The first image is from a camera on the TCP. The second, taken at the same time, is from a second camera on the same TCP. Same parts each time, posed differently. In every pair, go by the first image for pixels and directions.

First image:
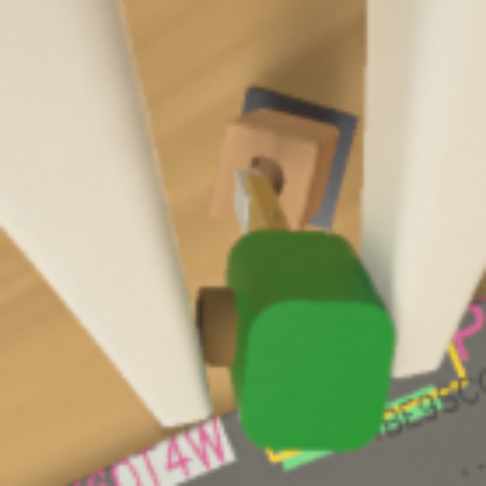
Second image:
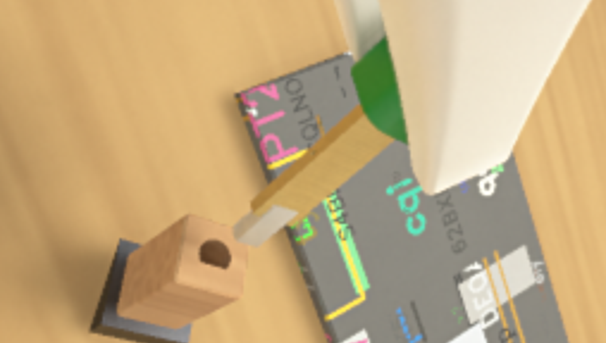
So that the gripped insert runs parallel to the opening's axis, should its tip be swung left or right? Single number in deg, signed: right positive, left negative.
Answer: 17

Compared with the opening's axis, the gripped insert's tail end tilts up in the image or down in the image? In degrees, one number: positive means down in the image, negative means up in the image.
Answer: 11

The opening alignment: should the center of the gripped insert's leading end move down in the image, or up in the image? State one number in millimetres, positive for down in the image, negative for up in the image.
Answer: 0.2

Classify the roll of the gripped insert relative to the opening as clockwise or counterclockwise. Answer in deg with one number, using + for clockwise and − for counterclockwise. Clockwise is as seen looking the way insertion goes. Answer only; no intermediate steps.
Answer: -7
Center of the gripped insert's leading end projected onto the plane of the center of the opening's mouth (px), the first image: (262, 178)

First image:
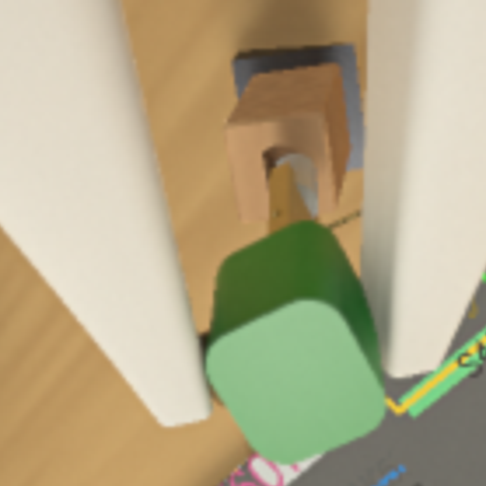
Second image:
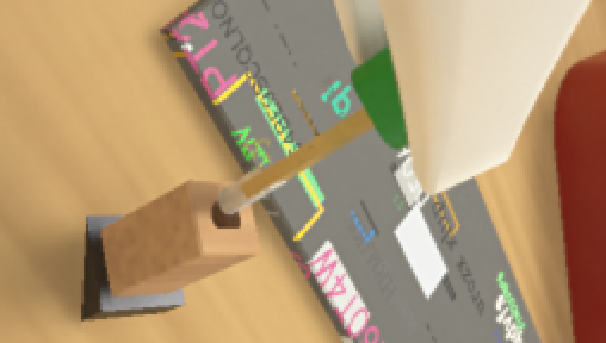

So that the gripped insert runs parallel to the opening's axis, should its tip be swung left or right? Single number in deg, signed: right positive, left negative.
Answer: 7

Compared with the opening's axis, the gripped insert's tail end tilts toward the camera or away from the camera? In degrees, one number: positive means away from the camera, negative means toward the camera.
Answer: 1

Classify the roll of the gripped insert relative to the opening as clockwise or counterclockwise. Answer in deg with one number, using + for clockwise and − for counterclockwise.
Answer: -18
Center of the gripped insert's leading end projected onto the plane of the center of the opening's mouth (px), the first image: (296, 171)

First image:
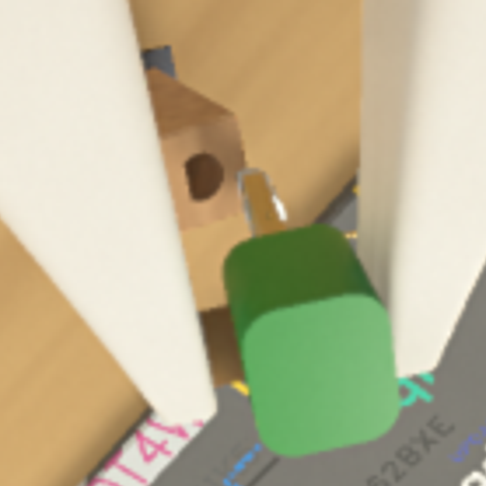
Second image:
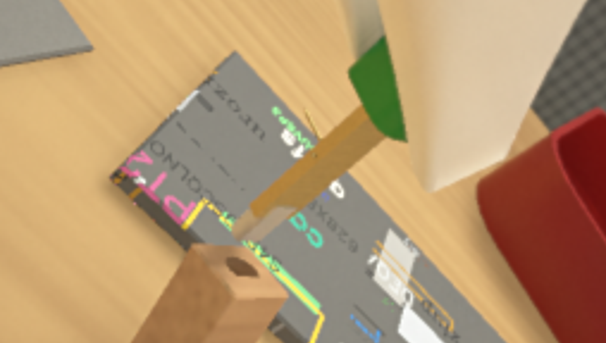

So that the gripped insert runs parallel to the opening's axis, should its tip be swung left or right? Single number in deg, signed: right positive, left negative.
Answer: -19

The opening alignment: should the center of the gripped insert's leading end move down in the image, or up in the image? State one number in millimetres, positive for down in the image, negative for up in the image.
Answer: -1.0

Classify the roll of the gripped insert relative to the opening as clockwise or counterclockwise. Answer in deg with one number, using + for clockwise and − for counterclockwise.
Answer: 0
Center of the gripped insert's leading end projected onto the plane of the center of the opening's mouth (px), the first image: (240, 181)

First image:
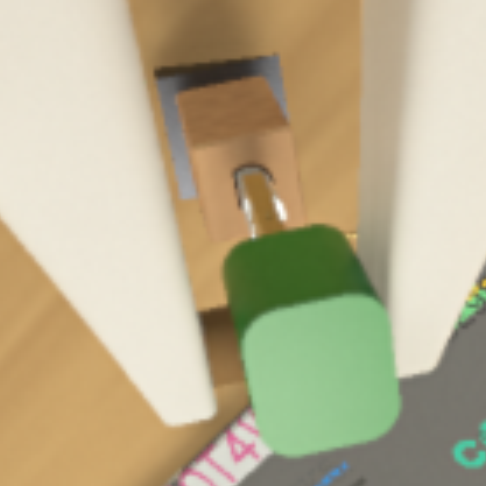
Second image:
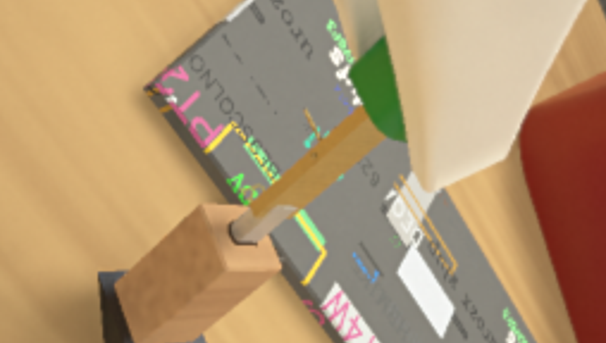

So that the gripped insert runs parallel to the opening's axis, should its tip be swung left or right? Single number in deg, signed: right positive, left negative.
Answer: 0

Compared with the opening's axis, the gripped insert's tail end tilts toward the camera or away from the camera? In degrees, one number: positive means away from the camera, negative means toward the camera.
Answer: 0

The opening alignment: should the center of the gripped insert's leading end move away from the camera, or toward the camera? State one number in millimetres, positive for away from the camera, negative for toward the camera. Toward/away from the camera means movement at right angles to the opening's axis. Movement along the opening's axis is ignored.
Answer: 0.0

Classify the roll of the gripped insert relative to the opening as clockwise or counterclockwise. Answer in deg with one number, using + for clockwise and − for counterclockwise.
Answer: 0
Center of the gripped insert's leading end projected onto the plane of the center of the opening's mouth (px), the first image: (250, 187)
